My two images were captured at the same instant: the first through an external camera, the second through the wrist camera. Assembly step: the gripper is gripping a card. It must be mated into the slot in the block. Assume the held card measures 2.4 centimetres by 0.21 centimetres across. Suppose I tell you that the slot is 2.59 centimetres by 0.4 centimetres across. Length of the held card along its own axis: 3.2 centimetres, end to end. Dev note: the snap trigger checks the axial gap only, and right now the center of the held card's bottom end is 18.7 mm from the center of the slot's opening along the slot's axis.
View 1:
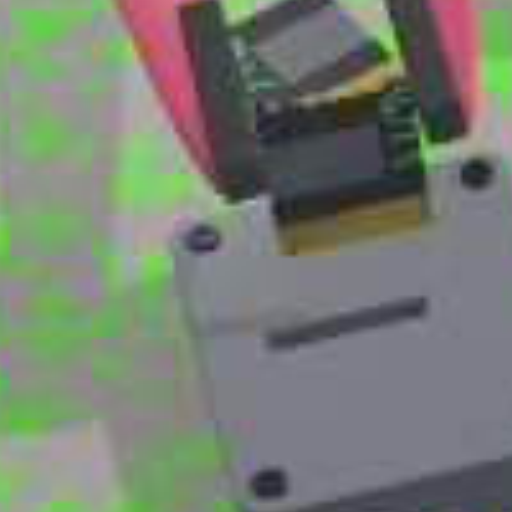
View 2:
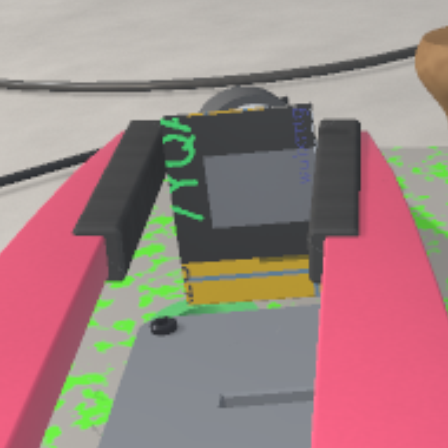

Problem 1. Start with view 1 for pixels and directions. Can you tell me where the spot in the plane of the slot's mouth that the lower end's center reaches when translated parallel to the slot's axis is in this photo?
(371, 318)

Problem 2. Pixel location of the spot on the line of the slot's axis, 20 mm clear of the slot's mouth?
(329, 235)

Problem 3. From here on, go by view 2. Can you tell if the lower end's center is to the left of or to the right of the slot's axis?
left

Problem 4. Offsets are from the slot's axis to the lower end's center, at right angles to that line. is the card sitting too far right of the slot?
no

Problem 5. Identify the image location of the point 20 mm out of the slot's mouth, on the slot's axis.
(282, 290)

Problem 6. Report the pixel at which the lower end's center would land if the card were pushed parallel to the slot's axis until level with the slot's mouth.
(273, 395)

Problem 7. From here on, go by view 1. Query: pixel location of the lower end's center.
(356, 237)

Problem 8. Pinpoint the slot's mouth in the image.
(346, 322)

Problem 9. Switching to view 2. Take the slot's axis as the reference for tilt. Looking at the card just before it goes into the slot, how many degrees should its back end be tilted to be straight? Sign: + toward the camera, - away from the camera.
+2°

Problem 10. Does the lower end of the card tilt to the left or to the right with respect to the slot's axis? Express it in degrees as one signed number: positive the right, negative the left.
-1

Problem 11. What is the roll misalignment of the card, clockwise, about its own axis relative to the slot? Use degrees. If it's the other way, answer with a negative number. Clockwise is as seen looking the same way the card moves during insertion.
2

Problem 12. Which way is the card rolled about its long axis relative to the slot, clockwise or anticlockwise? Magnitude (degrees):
clockwise, 2°

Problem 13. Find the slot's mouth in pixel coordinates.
(296, 394)

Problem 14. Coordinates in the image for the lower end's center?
(259, 298)

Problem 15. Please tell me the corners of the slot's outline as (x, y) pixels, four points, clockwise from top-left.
(223, 394), (371, 382), (372, 394), (221, 406)

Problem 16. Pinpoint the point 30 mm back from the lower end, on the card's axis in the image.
(236, 123)
